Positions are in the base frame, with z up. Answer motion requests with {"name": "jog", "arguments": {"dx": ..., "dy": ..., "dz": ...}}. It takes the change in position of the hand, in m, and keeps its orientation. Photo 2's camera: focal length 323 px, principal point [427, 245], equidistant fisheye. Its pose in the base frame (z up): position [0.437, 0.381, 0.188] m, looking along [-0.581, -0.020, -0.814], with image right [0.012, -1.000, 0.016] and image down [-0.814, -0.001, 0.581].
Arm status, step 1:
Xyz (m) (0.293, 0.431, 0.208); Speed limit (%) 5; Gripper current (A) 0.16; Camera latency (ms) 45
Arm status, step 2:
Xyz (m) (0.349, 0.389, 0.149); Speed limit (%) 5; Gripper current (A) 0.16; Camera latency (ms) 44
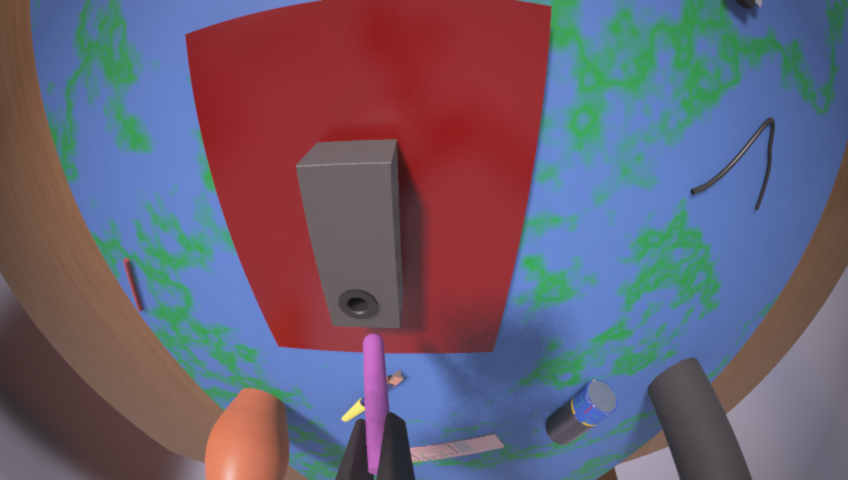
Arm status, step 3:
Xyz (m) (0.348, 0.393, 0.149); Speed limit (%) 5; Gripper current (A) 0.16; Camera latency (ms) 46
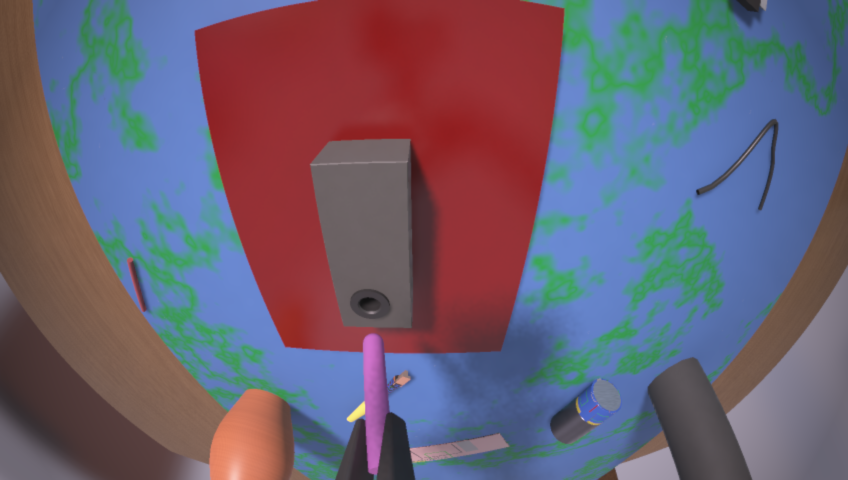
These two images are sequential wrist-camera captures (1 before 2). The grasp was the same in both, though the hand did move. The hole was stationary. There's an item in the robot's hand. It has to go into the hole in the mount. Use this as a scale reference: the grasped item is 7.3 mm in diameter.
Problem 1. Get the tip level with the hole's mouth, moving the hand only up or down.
{"name": "jog", "arguments": {"dx": 0.000, "dy": 0.000, "dz": -0.012}}
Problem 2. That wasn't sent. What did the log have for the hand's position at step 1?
(0.293, 0.431, 0.208)
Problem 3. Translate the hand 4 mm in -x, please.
{"name": "jog", "arguments": {"dx": -0.004, "dy": 0.000, "dz": 0.000}}
